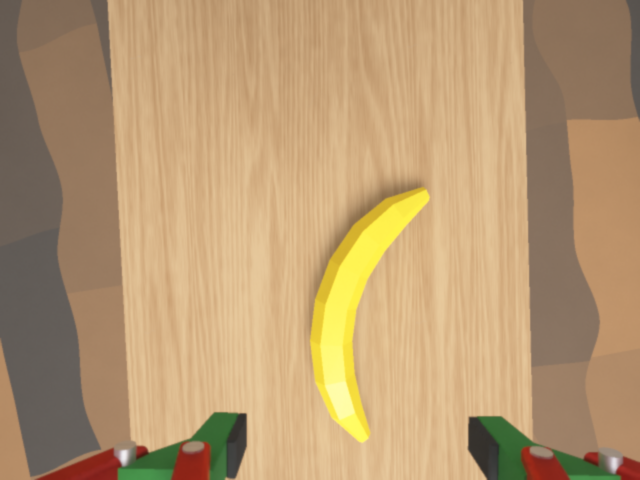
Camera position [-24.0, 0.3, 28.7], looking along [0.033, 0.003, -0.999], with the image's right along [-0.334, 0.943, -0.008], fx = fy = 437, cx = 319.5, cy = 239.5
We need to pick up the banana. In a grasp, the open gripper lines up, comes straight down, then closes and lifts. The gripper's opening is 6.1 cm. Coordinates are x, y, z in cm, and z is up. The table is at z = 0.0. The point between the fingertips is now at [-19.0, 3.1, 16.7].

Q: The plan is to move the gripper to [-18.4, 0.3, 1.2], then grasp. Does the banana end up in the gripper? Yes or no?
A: No

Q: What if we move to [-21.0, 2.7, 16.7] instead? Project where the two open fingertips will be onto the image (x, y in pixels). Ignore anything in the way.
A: [258, 355] and [479, 358]

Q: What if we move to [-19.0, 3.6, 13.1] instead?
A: [279, 388] and [448, 390]

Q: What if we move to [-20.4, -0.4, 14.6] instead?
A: [171, 323] and [360, 325]

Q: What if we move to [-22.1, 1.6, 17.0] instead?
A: [232, 309] and [459, 312]

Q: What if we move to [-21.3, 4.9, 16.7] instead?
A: [340, 372] and [561, 375]

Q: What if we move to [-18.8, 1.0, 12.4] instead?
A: [213, 363] and [375, 365]

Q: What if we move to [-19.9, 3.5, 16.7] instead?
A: [272, 405] and [493, 408]
